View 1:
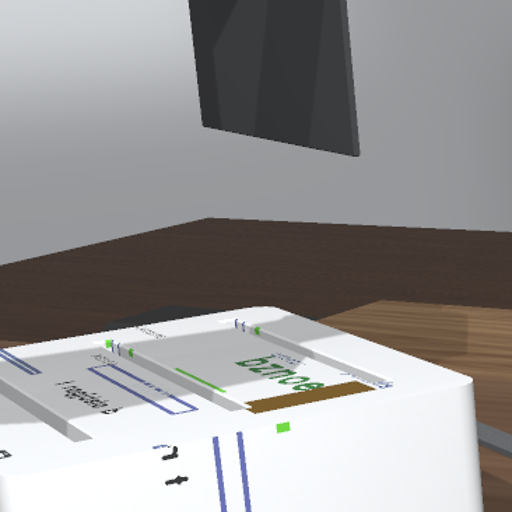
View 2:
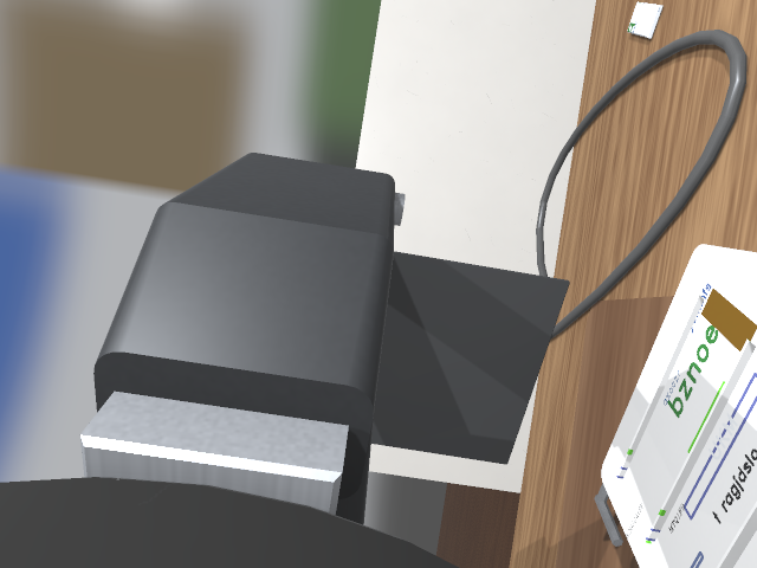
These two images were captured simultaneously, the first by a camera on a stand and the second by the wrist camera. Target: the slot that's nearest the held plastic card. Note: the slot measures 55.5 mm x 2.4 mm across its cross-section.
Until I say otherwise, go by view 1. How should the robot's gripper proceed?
It's lined up and straight, so slide it straight in.
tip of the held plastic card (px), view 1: (274, 140)
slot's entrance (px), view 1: (298, 347)
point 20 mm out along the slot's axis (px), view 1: (283, 210)
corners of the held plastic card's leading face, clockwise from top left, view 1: (205, 127), (211, 127), (355, 155), (349, 156)
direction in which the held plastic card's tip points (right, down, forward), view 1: [0.05, 0.96, 0.27]
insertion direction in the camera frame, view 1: [0.05, 0.96, 0.26]
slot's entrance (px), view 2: (655, 397)
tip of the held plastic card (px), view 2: (536, 380)
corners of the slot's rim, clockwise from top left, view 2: (698, 295), (703, 300), (619, 484), (616, 477)
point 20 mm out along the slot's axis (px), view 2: (576, 385)
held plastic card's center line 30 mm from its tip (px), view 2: (414, 360)
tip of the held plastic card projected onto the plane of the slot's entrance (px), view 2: (655, 398)
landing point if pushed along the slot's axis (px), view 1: (296, 347)
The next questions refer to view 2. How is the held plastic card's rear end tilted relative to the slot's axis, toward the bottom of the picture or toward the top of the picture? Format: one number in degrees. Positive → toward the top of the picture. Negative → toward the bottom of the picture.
1
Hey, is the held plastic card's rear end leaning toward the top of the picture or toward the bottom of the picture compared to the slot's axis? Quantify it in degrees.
up, 1°
